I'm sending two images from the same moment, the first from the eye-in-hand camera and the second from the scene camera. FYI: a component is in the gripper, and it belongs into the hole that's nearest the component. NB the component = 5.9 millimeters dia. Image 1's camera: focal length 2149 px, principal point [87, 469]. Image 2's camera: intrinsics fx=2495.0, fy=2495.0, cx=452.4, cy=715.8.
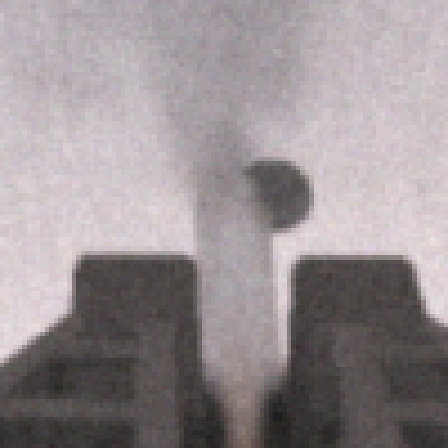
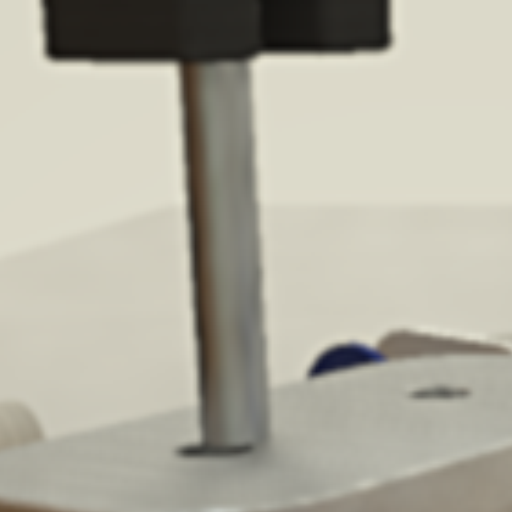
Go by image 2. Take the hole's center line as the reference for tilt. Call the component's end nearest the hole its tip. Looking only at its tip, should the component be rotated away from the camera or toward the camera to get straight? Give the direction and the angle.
Away from the camera, 1.7°
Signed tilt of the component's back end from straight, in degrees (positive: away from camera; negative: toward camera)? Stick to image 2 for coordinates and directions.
+1.7°
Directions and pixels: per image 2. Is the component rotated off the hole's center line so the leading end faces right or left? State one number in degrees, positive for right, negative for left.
0.3
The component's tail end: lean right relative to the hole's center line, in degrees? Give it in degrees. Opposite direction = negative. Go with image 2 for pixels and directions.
-0.3
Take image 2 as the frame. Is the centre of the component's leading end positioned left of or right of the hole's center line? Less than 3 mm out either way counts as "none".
none
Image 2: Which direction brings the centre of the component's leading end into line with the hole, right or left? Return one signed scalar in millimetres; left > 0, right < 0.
2.0
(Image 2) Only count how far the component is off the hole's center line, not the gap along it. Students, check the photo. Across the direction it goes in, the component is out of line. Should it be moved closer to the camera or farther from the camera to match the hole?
Closer
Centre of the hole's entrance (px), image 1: [272, 197]
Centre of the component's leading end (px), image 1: [232, 207]
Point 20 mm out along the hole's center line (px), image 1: [286, 300]
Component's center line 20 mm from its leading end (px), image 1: [237, 317]
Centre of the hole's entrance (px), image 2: [213, 450]
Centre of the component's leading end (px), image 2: [236, 440]
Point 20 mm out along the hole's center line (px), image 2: [199, 202]
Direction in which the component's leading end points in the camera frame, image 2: [0.04, 0.96, 0.27]
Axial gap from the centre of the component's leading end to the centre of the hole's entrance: 0.2 mm
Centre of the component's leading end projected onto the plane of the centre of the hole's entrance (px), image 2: [236, 443]
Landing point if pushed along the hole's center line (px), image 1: [232, 206]
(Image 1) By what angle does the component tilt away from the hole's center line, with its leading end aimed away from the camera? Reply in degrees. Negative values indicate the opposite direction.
-1.4
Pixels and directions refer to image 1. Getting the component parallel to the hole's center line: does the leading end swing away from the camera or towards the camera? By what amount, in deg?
1.4° away
